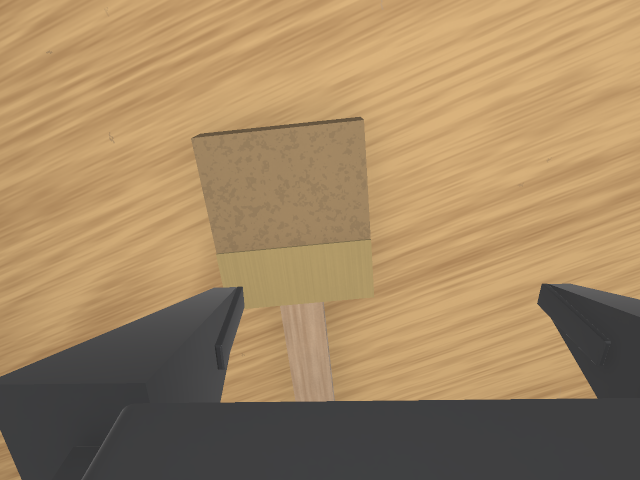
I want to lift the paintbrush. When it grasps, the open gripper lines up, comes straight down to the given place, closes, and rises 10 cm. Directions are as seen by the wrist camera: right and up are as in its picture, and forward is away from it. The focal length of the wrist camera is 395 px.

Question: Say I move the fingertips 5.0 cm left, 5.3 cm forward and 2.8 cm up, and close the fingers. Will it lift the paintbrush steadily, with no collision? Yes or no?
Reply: No

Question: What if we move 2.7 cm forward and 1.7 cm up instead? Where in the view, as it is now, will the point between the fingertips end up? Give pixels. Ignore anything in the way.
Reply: (376, 231)

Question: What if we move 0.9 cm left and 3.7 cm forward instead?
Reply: (346, 280)

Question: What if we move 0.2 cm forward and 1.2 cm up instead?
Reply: (389, 248)

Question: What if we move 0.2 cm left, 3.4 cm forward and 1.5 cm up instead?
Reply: (367, 237)

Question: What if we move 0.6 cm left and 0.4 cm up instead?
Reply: (367, 280)

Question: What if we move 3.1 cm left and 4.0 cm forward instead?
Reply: (286, 279)

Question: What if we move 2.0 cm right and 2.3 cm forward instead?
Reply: (441, 284)

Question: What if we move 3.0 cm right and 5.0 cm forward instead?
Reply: (443, 277)
